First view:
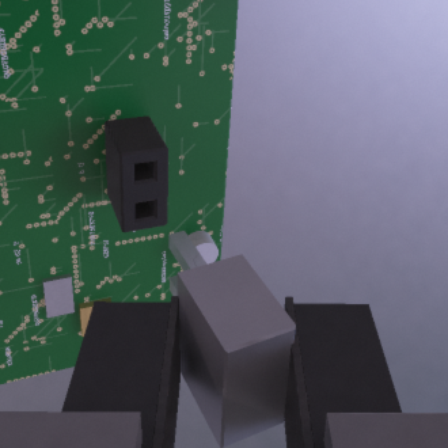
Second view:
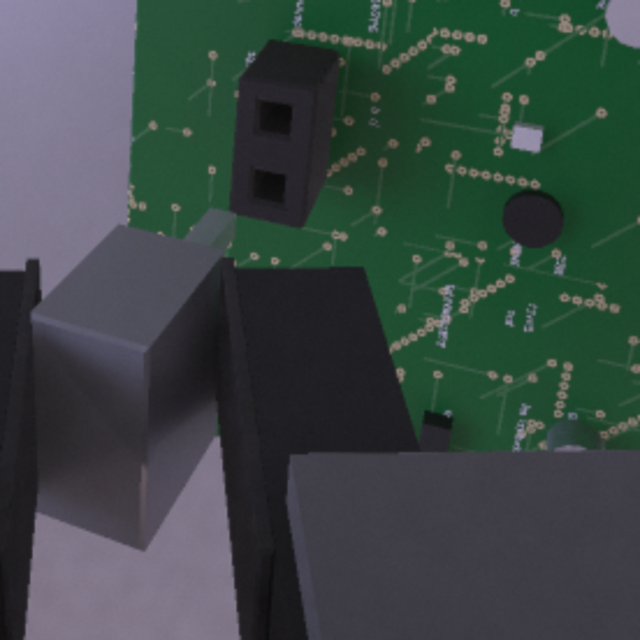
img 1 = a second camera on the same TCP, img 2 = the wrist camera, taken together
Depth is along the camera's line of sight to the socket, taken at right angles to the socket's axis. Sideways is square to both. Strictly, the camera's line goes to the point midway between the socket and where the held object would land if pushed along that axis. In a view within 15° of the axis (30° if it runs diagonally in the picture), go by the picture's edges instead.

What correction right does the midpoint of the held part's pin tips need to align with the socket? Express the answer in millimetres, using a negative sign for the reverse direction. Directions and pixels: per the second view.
-1.1
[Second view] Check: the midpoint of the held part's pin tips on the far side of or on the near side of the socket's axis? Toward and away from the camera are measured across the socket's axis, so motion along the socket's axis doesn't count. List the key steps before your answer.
The second view: tip at (220, 262), socket at (271, 154)
The first view: tip at (176, 260), socket at (145, 192)
Let g be the gap along the axis, d the offset away from the second view's camera, and s the offset to the right in the second view
s ≈ 1.1 mm
In the second view it looks 10.5 mm out along the axis: 0.47 g + 0.88 d - 0.01 s = 10.5
In the first view it looks 11.1 mm out along the axis: 0.59 g - 0.59 d - 0.55 s = 11.1
Solving: g = 20.7 mm, d = 0.9 mm
Answer: Far side
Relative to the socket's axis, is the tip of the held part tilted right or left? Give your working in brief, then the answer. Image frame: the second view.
Tip at (220, 262)
20 mm back along its center line: (122, 390)
If it were straight, that would be at (143, 396)
The difference has a component of 21.4 px left
At about 13.8 px/mm, that's 21.4 / 13.8 = 1.6 mm
Its tail end leans asin(1.6 / 20) = 5° that way, so its tip points right
Answer: Right
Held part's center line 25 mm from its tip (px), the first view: (255, 386)
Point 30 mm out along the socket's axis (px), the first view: (201, 309)
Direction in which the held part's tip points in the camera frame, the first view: [-0.45, -0.49, 0.75]
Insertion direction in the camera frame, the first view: [-0.37, -0.50, 0.78]
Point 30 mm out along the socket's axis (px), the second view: (181, 302)
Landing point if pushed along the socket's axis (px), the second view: (276, 166)
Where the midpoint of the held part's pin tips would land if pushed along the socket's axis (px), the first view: (141, 186)
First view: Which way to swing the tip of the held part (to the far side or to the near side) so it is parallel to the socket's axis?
Far side
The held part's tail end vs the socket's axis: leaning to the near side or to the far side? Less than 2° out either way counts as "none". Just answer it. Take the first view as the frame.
none
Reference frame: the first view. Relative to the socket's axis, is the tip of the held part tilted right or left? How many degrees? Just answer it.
Left, 5°
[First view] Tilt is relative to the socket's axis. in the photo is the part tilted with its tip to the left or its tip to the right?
left
